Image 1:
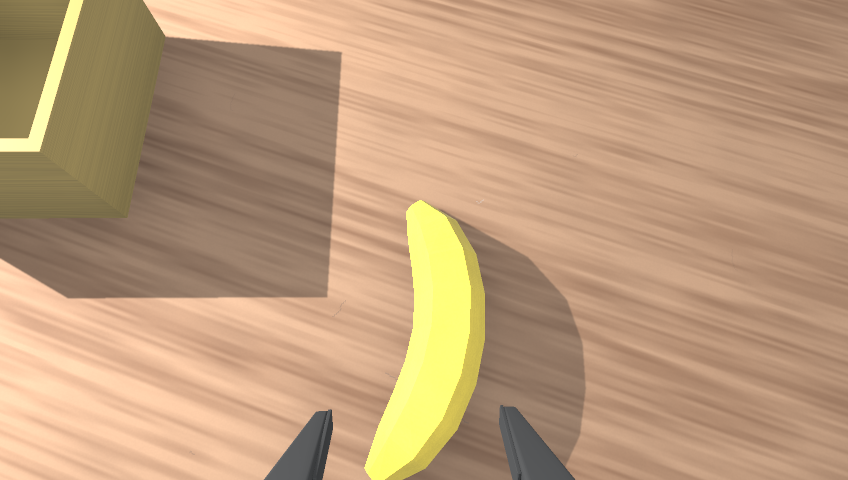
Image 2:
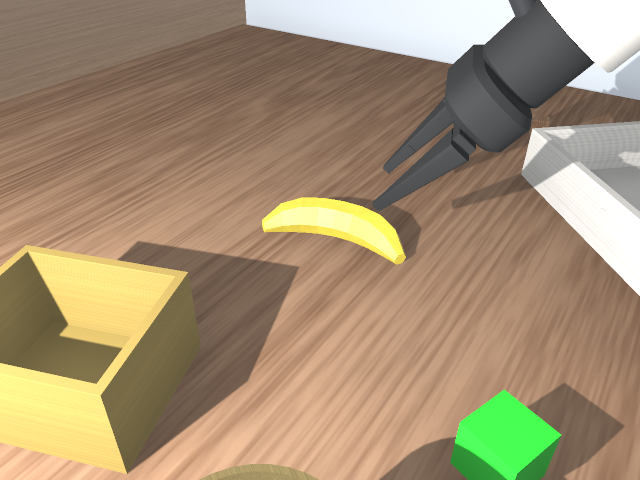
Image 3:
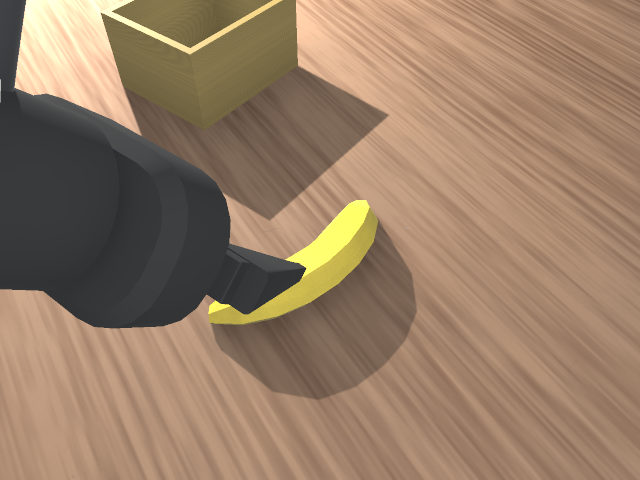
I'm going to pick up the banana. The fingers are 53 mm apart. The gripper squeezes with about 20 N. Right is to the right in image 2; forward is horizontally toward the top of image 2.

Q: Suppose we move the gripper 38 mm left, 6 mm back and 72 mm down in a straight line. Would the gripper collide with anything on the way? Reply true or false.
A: true
